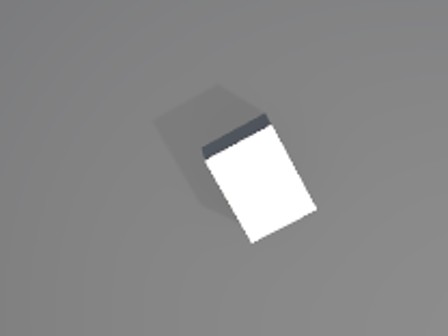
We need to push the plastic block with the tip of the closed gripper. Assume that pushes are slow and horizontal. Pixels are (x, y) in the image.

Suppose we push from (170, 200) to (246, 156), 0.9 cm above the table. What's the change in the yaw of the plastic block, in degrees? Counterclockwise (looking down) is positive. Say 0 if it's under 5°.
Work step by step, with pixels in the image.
In the image, it goes mostly right.
The center of mass is at (258, 178).
The push's line passes above the center of mass.
Pushing right, above the center of mass, turns it clockwise.
Answer: -29
